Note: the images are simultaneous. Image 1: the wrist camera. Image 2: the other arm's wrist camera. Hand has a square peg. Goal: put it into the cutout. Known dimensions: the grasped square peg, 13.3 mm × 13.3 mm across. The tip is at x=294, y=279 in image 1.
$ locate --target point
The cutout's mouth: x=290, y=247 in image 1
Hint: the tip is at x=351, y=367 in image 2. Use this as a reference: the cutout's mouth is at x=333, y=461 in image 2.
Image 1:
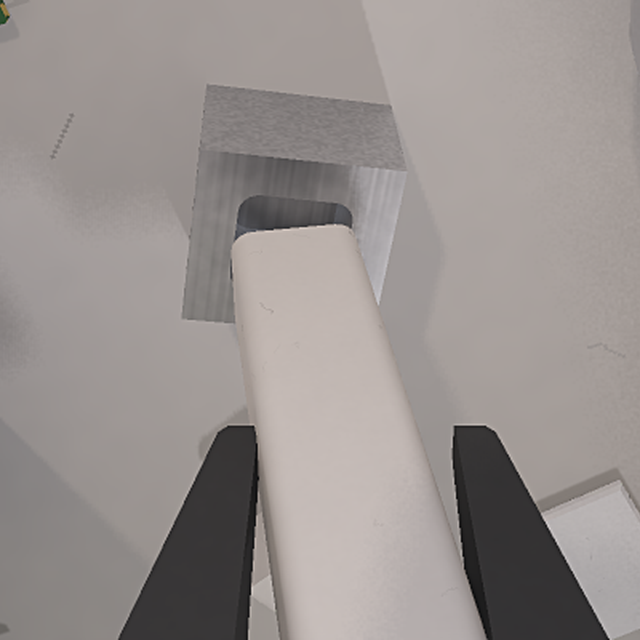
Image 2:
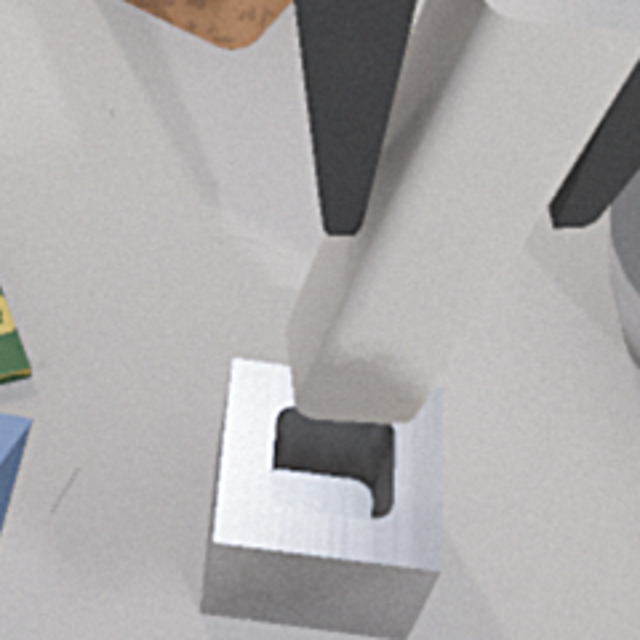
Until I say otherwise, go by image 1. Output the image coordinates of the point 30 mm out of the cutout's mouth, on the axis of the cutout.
x=298, y=424

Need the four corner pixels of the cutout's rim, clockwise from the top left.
x=240, y=193, x=356, y=205, x=337, y=298, x=227, y=288

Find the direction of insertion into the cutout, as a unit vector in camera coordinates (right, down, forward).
[-0.06, -0.48, 0.87]

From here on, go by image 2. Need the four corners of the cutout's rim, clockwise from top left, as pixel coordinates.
x=275, y=402, x=396, y=418, x=393, y=522, x=266, y=505

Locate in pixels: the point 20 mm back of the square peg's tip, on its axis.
x=414, y=245

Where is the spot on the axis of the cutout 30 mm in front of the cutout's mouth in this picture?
x=389, y=287

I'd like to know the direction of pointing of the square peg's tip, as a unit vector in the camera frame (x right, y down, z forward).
[-0.15, 0.50, 0.85]

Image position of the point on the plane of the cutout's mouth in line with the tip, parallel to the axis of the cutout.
x=331, y=430

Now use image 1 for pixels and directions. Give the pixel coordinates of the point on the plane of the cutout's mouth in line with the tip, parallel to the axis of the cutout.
x=291, y=219

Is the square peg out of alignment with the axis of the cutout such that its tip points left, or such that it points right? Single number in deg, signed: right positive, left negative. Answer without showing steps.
-6

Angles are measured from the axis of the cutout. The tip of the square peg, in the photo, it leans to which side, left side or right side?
left

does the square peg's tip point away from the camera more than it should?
no

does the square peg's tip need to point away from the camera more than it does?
yes

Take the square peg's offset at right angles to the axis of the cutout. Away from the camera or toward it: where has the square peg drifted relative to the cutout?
Toward it

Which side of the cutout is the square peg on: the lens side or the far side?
the lens side

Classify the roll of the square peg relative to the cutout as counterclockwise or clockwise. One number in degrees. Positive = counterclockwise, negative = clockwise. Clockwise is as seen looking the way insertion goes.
9

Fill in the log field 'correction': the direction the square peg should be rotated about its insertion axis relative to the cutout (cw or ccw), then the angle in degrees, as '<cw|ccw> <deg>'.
cw 9
